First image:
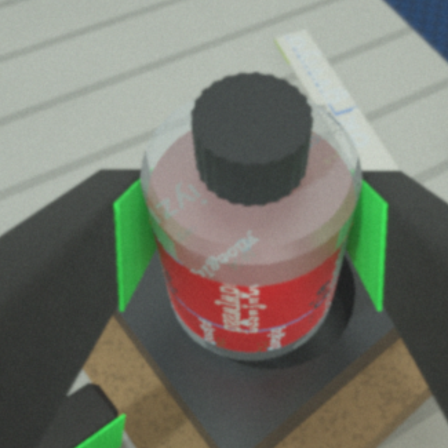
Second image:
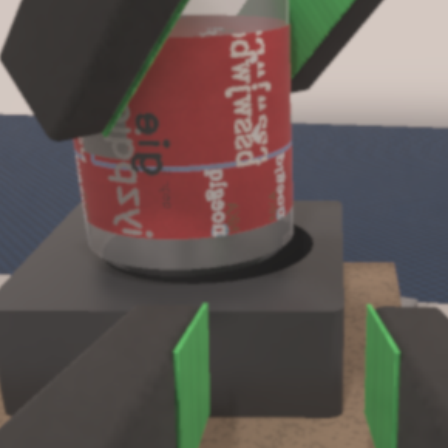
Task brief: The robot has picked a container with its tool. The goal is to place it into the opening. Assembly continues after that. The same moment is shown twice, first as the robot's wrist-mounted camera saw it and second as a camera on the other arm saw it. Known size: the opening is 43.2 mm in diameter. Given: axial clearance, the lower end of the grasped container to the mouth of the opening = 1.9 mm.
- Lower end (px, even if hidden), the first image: (251, 284)
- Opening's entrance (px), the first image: (270, 285)
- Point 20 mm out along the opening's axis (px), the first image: (273, 247)
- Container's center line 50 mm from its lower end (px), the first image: (251, 163)
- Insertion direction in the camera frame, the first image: [-0.03, 0.55, 0.83]
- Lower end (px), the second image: (192, 242)
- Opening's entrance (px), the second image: (209, 244)
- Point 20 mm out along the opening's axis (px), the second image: (202, 147)
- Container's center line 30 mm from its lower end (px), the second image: (180, 87)
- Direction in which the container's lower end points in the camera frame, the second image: [0.01, 0.89, 0.45]
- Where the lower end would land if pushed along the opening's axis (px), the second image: (193, 251)
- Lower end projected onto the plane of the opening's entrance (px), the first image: (251, 287)
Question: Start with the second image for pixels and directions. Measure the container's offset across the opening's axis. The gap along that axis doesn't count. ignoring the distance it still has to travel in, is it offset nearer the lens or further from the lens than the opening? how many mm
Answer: nearer the lens, 3.7 mm
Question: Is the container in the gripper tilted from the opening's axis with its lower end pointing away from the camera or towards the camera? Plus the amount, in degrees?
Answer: 0°
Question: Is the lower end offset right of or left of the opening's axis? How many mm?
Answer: Left, 3.3 mm
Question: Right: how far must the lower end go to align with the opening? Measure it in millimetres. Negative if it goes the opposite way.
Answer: 3.3
